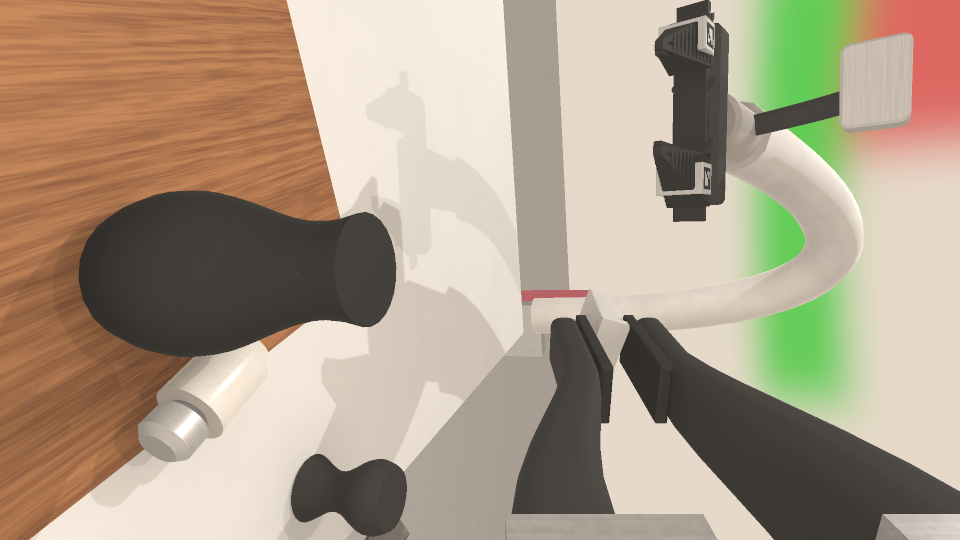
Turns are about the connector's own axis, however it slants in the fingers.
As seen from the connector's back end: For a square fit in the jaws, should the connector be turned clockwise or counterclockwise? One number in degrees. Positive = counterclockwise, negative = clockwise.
15.4
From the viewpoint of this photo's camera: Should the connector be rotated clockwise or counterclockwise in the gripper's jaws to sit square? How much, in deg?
Counterclockwise, 15.4°
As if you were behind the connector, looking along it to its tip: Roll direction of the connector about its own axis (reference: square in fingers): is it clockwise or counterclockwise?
Clockwise
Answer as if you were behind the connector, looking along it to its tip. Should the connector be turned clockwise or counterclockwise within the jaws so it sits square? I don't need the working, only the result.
Counterclockwise
